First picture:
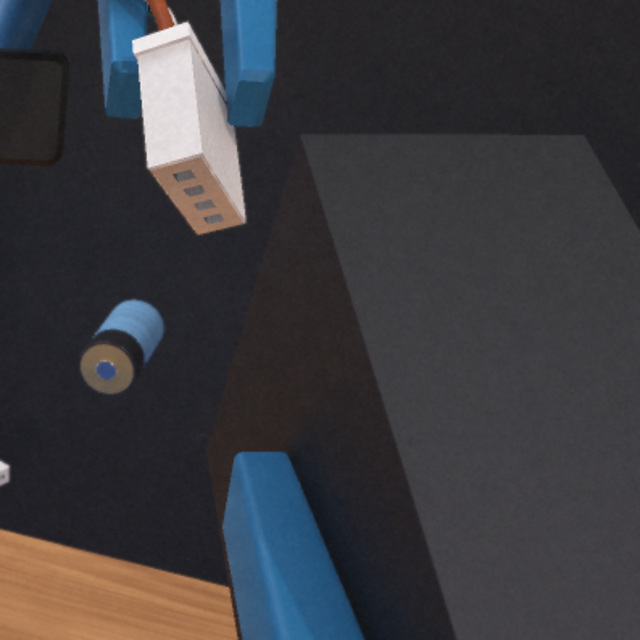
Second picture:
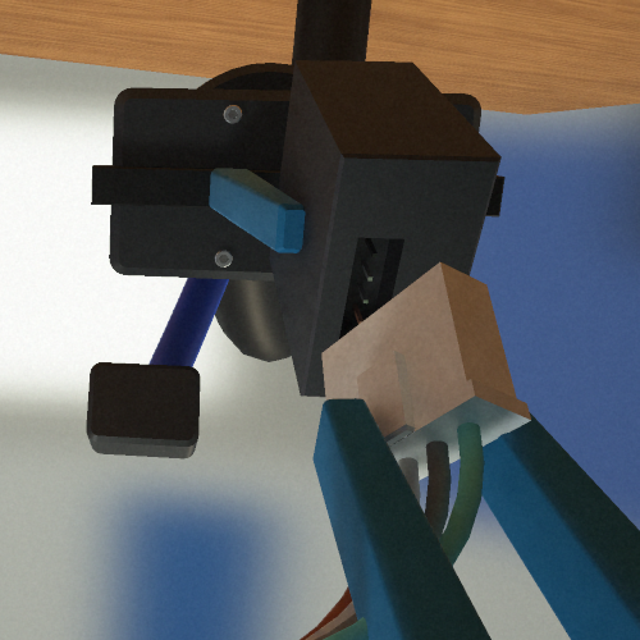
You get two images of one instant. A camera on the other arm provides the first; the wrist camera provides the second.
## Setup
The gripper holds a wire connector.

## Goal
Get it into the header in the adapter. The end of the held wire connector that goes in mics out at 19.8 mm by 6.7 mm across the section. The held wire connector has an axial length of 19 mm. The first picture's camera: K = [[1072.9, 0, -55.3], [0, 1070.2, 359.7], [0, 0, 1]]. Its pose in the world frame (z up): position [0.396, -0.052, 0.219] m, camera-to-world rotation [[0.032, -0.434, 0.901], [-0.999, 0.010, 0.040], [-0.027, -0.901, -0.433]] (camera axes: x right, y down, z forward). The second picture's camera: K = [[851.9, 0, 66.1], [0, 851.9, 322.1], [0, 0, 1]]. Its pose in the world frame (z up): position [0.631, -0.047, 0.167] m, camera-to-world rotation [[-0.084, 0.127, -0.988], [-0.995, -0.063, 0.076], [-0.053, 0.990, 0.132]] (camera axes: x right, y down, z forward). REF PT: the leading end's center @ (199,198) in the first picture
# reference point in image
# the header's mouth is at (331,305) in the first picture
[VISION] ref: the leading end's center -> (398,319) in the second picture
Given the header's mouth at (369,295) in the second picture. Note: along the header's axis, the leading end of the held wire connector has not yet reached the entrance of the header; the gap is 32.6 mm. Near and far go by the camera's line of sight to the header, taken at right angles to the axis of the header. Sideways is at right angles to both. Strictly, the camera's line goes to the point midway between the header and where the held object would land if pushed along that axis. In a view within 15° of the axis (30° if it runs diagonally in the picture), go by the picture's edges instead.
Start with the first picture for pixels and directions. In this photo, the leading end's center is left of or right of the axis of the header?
Left
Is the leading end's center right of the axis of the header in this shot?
No
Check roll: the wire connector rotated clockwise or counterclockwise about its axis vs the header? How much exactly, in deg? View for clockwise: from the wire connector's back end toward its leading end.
28.6° clockwise
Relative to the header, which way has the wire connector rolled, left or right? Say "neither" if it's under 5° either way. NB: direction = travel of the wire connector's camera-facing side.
Left
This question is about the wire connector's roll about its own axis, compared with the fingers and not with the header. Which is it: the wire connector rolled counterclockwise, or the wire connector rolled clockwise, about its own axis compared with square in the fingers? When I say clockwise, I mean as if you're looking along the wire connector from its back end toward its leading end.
Clockwise
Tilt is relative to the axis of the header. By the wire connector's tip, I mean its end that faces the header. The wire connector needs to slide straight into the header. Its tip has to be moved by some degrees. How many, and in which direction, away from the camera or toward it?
18.4 degrees, toward the camera.
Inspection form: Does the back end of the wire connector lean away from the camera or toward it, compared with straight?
The back end leans 18.4° toward the camera.
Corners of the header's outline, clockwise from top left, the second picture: (358,237), (404,239), (380,348), (337,346)
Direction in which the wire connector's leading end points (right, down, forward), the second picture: [0.11, -0.77, 0.63]
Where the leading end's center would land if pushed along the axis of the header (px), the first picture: (240,401)
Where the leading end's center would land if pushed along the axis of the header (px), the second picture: (348,207)
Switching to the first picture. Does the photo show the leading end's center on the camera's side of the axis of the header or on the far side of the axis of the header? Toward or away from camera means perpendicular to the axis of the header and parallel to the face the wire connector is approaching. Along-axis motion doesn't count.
Far side
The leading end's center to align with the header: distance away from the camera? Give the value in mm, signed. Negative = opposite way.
-12.0
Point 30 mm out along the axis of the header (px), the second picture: (416,409)
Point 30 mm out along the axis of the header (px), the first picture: (275,113)
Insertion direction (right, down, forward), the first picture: [-0.02, 0.77, -0.64]
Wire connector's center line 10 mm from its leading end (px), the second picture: (410,388)
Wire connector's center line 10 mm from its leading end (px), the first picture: (192,130)
